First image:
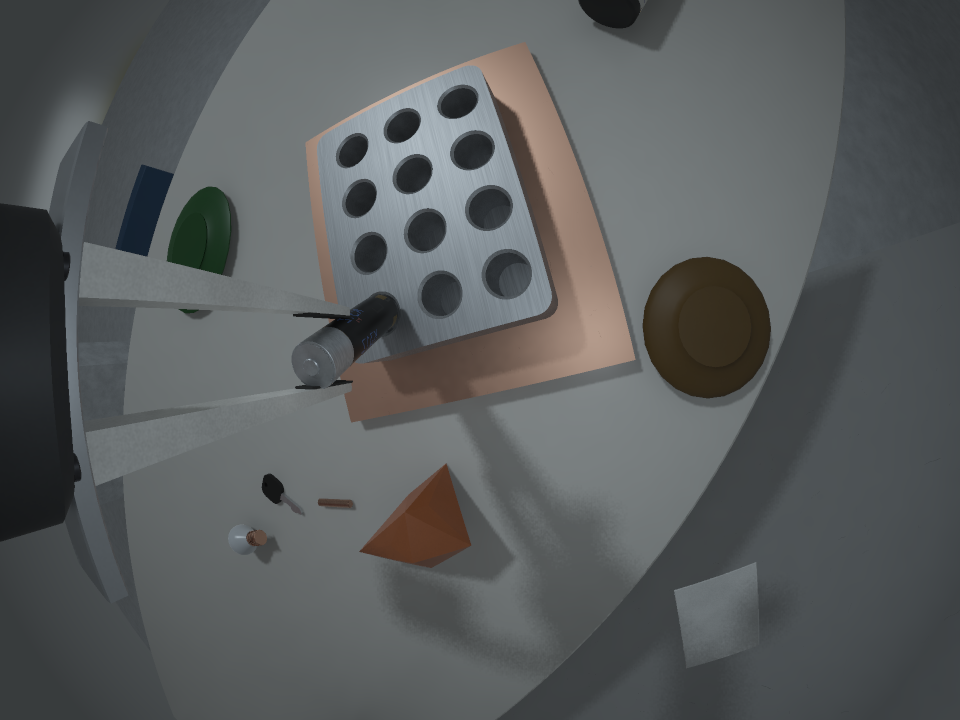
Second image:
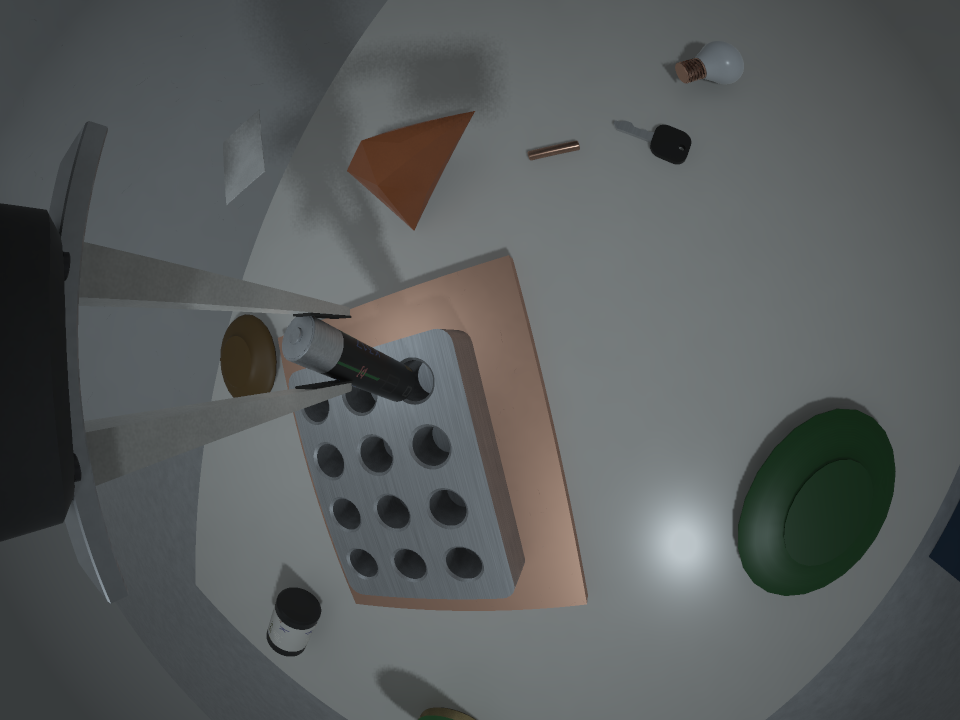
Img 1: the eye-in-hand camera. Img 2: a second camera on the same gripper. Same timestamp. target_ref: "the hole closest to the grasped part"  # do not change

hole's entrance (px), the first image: (380, 314)
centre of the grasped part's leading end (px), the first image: (380, 312)
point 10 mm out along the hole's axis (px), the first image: (369, 313)
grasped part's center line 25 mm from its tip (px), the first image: (359, 328)
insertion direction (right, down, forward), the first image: [0.29, -0.05, 0.95]
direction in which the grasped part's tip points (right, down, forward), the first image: [0.14, -0.39, 0.91]
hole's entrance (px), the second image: (412, 381)
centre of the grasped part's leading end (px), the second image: (399, 383)
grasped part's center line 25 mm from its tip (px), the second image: (366, 368)
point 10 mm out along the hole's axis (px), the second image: (403, 383)
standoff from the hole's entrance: 6 mm
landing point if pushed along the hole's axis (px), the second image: (405, 381)
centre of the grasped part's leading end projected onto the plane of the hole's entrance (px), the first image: (387, 312)

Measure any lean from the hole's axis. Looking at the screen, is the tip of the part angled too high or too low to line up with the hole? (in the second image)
Too low

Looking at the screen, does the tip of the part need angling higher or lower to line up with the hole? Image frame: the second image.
Higher

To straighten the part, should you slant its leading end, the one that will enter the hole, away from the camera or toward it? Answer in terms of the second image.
away

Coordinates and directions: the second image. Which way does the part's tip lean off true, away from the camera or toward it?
Toward

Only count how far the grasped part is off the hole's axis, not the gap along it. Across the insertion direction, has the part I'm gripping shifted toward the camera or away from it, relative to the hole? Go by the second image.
It has shifted away from the camera.

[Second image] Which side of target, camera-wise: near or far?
Far.

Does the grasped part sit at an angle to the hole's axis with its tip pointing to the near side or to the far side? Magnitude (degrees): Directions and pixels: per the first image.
11 deg to the far side

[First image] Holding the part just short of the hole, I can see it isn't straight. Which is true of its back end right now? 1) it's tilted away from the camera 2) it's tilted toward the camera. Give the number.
2

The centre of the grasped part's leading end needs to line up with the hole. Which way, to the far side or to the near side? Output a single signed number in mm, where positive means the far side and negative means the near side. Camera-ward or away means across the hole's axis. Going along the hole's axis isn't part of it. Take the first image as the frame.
4

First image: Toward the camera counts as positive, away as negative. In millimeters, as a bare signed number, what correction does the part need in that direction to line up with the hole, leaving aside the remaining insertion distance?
-4
